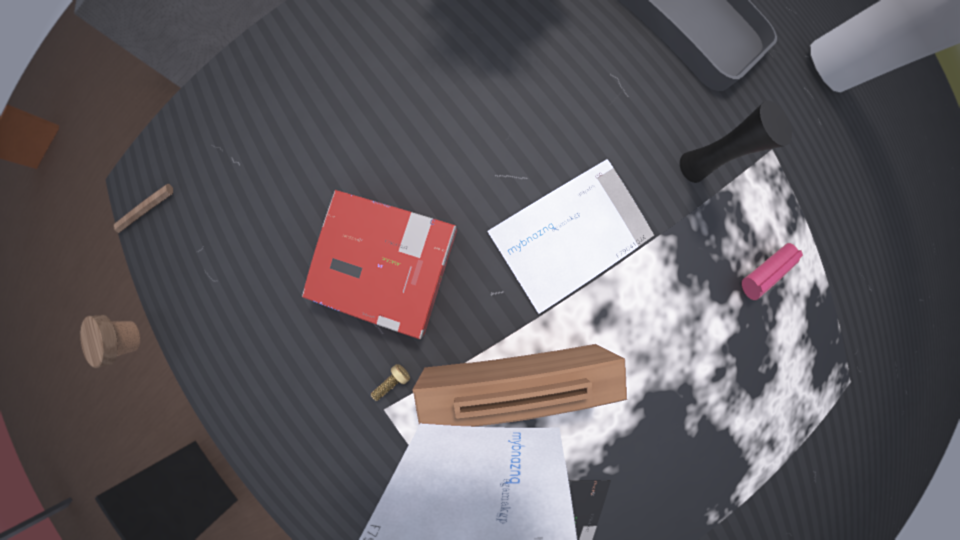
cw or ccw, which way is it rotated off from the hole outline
cw
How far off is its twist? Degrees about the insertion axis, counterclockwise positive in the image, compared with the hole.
-6.2
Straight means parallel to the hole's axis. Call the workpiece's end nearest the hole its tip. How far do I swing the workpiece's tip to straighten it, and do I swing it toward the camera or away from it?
6.6°, away from the camera
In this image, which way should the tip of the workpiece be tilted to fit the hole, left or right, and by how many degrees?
Left, 9.4 degrees
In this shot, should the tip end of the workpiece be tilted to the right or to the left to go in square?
It should be tilted to the left.
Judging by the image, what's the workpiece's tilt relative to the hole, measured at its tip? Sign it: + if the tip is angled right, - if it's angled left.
9.4°
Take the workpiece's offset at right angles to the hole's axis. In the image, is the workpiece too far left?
Yes
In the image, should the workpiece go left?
No
